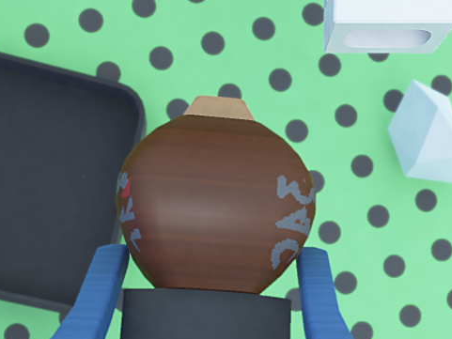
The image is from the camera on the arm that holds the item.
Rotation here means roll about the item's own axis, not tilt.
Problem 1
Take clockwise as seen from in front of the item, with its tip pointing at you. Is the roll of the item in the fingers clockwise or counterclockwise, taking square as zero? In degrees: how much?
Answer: 7° counterclockwise
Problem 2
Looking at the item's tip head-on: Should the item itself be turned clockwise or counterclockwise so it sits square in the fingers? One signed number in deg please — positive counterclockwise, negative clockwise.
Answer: -7
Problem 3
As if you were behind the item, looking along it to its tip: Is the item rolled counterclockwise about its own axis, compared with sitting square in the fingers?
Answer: no
